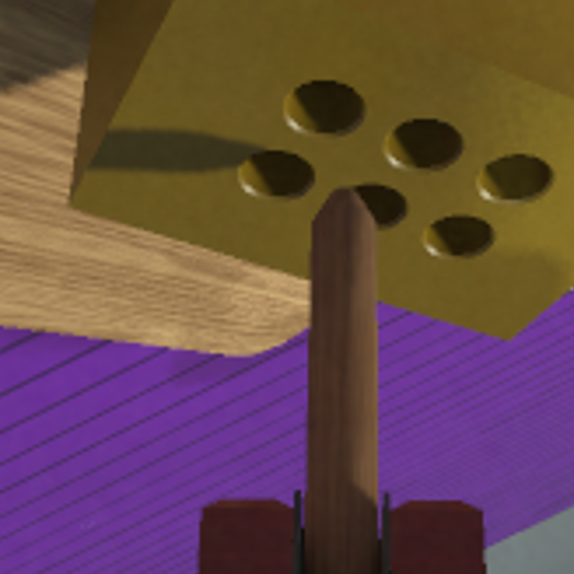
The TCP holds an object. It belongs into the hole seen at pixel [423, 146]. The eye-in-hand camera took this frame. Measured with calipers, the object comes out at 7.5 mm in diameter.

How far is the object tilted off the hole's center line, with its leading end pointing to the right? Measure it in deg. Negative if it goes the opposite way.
0

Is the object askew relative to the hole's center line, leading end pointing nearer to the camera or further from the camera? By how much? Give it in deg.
0 deg

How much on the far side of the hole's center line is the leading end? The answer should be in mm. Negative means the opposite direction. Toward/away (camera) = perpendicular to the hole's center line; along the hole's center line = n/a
+1.7

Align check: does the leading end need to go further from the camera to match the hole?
No

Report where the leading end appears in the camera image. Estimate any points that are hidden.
x=343, y=196

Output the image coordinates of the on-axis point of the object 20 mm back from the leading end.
x=342, y=341

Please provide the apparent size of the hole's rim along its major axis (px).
73

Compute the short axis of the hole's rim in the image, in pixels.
49

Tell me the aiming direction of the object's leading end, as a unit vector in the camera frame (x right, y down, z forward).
[0.00, -0.89, 0.46]

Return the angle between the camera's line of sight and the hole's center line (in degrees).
49

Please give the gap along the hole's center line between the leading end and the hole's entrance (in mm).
5.7

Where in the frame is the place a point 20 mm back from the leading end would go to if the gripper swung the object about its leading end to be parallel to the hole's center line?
x=342, y=341

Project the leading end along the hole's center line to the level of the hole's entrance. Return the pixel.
x=344, y=157

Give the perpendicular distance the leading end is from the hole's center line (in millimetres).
9.5
